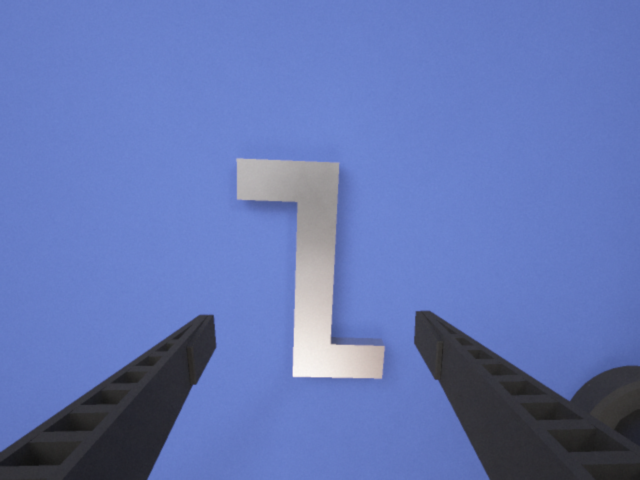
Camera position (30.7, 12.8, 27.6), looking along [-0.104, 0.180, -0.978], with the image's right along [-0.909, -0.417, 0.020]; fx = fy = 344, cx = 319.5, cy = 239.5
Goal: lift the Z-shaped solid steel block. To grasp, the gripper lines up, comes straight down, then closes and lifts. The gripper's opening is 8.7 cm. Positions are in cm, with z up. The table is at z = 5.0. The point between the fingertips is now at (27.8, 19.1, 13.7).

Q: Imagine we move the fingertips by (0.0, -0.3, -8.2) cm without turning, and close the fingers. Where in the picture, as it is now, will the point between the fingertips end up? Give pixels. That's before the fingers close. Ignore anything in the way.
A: (316, 268)

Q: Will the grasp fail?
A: No.
